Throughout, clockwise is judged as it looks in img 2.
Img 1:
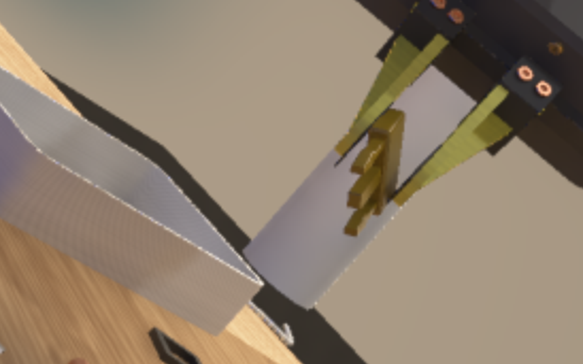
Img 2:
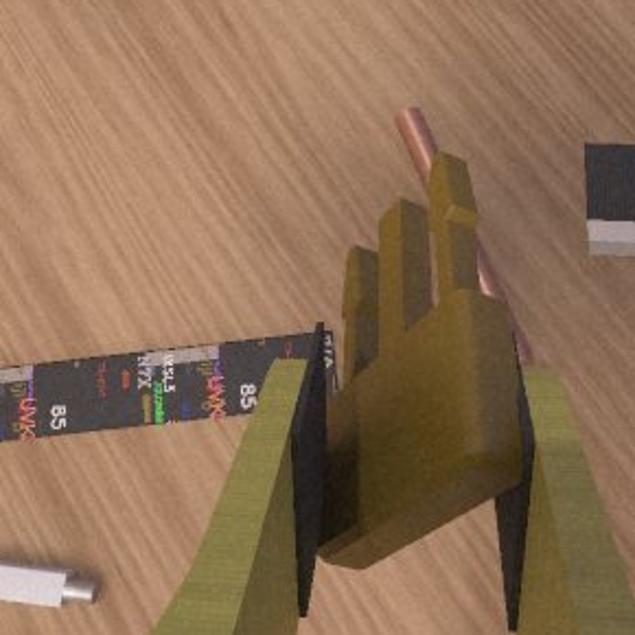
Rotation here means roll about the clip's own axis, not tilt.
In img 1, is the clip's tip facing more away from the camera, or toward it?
Toward
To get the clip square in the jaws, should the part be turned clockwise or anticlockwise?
Anticlockwise
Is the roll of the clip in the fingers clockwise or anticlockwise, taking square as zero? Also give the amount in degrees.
32 deg clockwise
